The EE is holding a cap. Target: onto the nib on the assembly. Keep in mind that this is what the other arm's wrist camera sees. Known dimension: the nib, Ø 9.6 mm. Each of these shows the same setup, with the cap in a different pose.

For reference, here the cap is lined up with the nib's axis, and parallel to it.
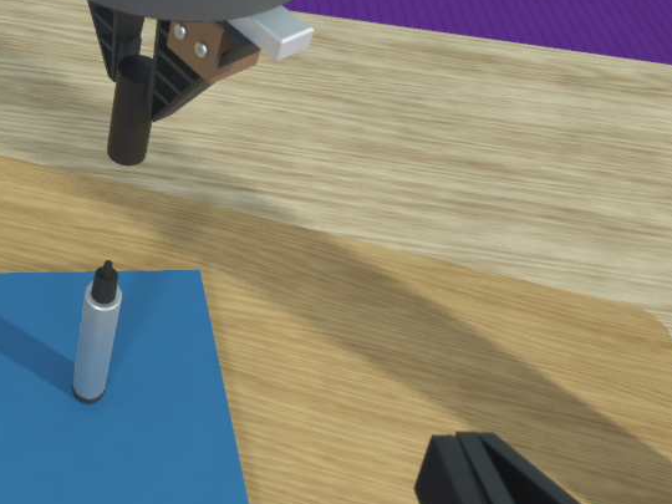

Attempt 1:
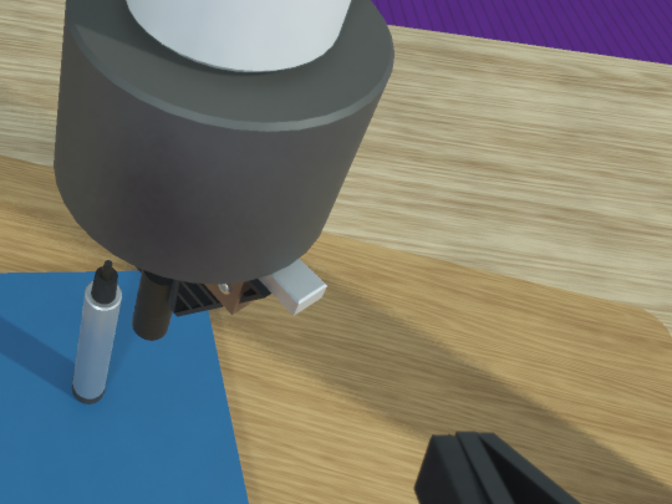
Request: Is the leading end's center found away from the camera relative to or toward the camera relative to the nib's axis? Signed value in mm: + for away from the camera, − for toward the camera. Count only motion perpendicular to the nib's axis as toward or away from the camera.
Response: -21.2
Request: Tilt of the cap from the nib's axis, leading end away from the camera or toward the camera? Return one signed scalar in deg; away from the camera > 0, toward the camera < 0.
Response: 3
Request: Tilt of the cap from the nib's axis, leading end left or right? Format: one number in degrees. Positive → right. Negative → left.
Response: 0

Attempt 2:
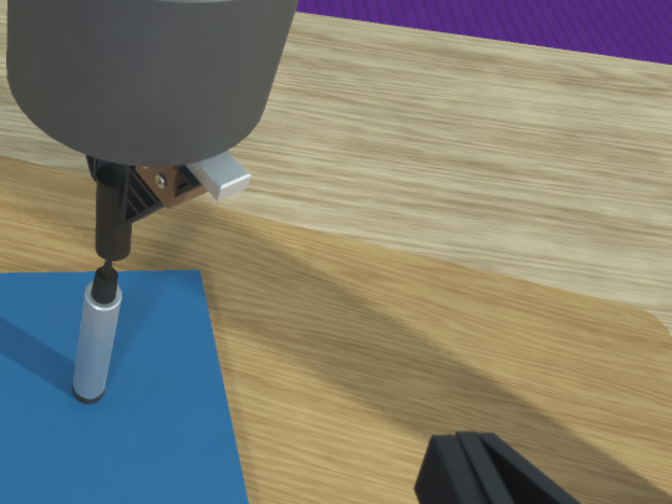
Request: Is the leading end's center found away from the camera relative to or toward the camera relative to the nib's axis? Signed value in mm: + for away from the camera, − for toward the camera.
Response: -1.3
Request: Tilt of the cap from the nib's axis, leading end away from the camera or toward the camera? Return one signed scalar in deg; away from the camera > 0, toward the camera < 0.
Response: -6
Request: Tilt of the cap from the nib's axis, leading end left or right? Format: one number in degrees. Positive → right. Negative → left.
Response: 5

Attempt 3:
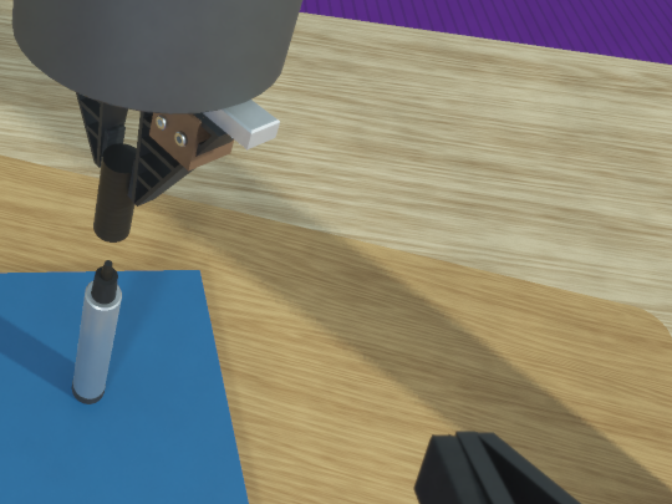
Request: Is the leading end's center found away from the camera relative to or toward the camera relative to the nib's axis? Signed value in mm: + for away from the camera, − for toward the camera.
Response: -4.6
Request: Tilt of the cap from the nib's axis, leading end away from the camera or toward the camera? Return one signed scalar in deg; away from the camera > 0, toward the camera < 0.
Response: 0
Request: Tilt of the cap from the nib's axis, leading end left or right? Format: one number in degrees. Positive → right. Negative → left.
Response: 0

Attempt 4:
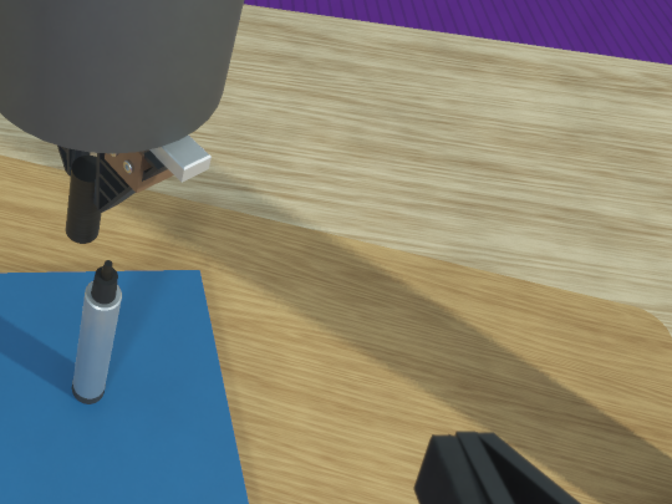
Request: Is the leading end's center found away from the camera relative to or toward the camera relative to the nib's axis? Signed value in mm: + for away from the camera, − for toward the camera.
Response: 12.6
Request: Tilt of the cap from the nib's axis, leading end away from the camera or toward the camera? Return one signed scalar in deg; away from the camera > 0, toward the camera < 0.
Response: 0
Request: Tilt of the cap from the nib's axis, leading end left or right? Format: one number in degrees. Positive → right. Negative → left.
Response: 0

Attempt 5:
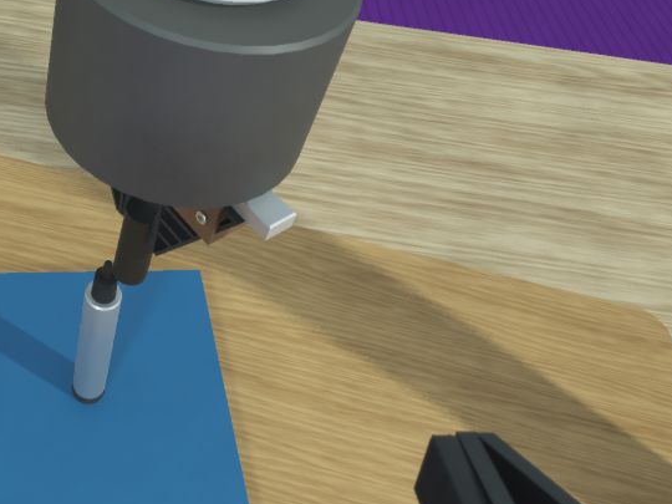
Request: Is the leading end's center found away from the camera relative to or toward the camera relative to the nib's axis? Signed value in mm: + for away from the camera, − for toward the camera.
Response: -3.2
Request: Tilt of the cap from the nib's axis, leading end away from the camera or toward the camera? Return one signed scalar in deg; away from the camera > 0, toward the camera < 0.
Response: -1
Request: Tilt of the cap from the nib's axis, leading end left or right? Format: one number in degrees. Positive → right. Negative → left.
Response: -2

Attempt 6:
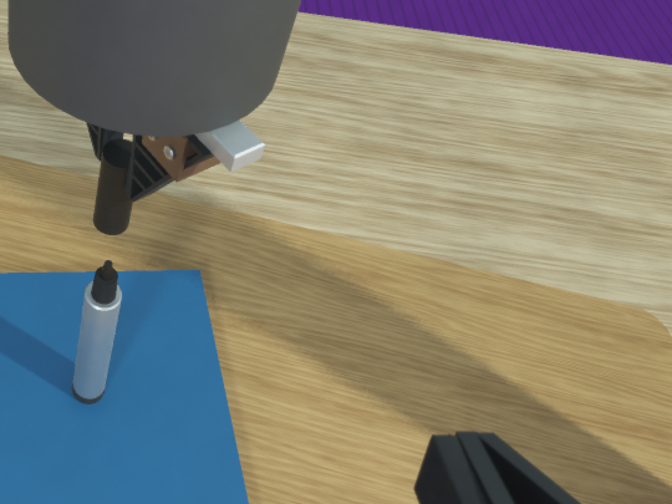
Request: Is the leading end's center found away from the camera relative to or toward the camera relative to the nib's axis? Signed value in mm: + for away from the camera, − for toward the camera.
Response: 1.2
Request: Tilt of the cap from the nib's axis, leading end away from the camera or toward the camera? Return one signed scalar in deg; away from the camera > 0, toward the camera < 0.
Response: 1
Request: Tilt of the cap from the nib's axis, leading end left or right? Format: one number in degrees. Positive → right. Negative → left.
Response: 0

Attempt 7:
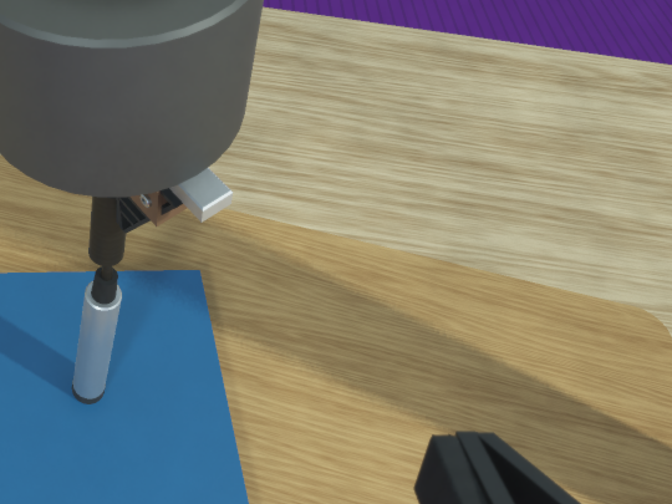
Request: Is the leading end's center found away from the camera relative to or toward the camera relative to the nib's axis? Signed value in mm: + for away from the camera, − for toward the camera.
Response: -2.6
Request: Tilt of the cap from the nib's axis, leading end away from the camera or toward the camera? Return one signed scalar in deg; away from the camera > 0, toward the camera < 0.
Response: -3
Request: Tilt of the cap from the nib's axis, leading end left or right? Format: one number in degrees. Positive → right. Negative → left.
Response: 2
